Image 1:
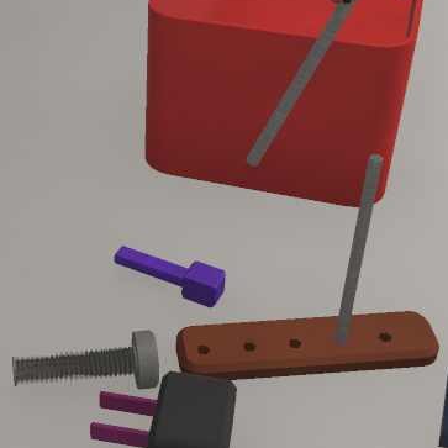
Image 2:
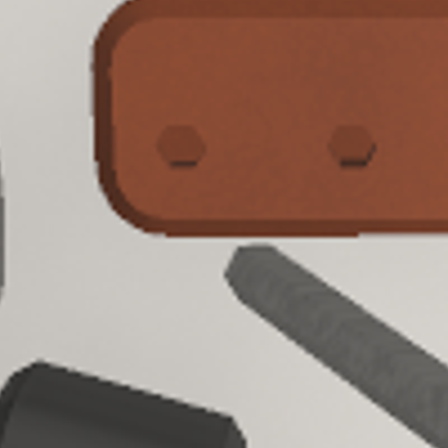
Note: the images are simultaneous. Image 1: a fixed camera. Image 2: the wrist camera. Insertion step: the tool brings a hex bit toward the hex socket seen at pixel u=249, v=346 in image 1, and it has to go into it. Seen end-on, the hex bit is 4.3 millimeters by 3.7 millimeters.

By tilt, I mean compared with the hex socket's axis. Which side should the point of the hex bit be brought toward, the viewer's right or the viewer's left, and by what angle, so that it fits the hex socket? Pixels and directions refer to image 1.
The viewer's right, 21°
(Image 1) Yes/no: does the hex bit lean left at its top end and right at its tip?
no
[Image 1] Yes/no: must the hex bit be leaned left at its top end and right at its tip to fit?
yes
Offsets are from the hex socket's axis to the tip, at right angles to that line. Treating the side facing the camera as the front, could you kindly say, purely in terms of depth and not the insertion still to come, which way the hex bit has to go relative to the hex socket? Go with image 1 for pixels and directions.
Toward the front
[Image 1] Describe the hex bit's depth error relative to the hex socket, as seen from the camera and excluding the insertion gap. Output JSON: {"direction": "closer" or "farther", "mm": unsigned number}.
{"direction": "farther", "mm": 1.2}
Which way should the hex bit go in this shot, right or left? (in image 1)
It should go right.
